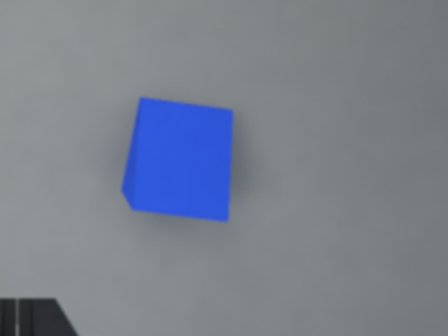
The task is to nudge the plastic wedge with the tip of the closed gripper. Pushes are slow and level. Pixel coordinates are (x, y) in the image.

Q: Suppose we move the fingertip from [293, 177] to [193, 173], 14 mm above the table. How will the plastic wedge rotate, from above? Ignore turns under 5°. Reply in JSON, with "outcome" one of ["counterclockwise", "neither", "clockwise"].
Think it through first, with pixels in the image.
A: In the image, it goes mostly left.
The center of mass is at [177, 168]. Projected to the push's height, it's at [181, 172].
The push's line passes through the center of mass.
Pushing left, through the center of mass, slides it with almost no turn.
Answer: {"outcome": "neither"}
